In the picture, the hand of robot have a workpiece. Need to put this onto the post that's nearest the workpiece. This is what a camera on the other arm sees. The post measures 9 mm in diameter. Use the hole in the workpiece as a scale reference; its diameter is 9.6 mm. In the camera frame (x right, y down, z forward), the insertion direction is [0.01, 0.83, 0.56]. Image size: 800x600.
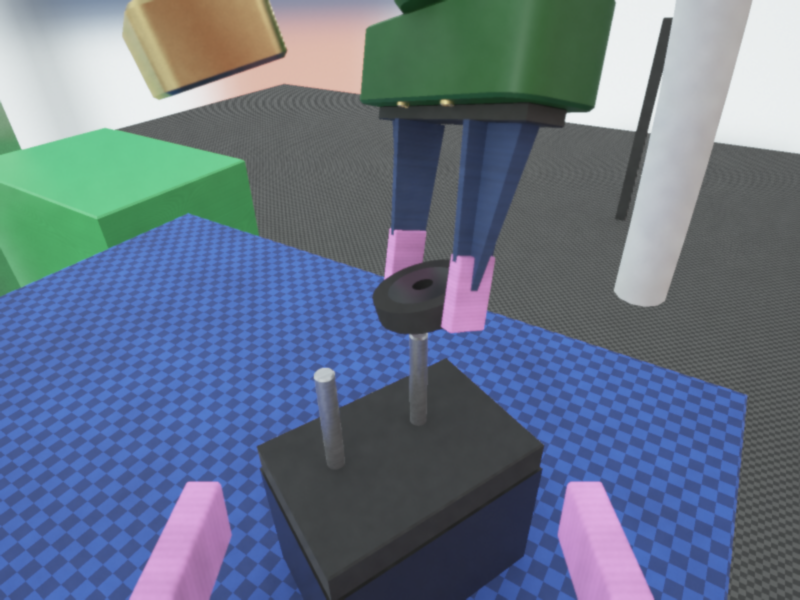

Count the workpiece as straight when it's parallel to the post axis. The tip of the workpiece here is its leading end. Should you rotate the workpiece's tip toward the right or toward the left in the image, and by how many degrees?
Toward the left, 14.8°
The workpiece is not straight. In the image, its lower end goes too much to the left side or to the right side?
right
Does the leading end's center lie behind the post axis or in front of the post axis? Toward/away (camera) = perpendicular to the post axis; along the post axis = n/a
in front
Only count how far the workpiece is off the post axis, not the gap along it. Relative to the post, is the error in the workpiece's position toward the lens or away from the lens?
Toward the lens
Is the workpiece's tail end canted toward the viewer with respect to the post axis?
no
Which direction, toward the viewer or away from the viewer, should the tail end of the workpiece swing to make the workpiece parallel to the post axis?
toward
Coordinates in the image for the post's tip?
[418, 333]
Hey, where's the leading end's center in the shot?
[428, 305]
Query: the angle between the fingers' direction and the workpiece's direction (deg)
24.7°
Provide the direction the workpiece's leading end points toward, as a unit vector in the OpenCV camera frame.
[0.27, 0.85, 0.45]
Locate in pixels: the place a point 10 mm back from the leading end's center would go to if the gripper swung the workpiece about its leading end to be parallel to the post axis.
[429, 287]
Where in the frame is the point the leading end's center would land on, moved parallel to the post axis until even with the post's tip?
[428, 335]
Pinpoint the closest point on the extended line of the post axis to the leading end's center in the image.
[418, 303]
